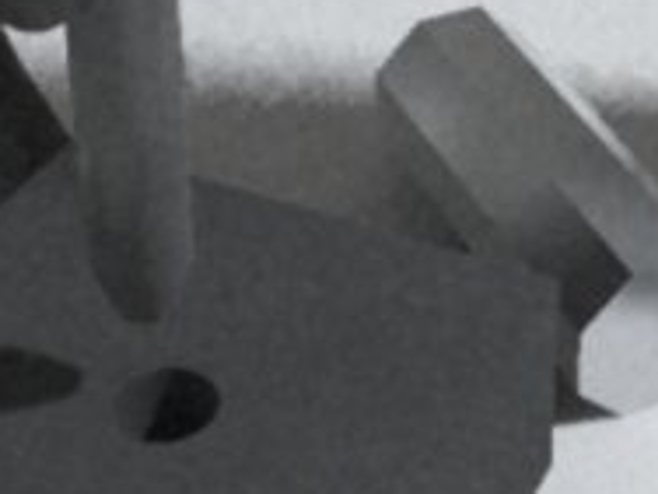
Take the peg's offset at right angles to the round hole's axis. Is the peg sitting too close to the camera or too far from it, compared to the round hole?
Too far

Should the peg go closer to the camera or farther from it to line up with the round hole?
Closer

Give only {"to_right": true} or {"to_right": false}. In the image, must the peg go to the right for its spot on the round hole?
{"to_right": true}

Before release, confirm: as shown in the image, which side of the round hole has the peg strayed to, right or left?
Left

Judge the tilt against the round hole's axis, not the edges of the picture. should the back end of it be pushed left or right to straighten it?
left

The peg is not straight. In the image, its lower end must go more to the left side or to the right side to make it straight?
right

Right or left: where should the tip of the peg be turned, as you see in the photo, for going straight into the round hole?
right
